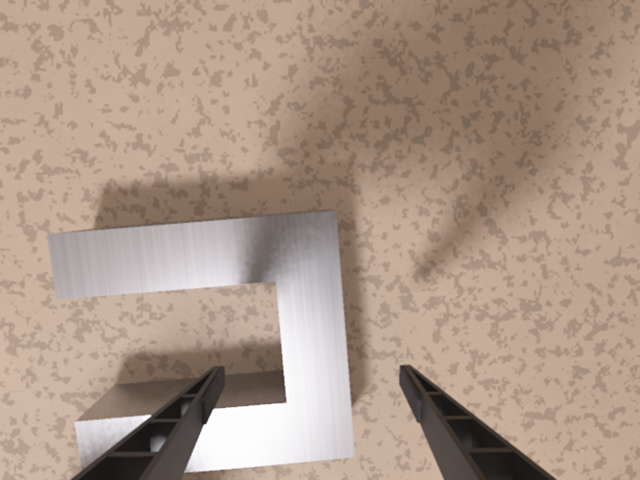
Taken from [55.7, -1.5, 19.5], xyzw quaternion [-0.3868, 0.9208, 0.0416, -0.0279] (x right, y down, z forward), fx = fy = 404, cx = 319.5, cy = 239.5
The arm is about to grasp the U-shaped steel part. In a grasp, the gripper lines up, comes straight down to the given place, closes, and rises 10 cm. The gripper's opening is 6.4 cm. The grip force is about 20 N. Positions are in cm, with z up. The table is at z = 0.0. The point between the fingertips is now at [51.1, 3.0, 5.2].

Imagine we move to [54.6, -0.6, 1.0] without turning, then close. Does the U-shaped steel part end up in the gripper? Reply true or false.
false

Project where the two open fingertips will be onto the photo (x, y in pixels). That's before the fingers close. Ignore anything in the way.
[245, 230] and [385, 230]

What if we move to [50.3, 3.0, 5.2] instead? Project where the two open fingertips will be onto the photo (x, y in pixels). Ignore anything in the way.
[241, 391] and [414, 389]

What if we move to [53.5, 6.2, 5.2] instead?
[116, 391] and [291, 389]
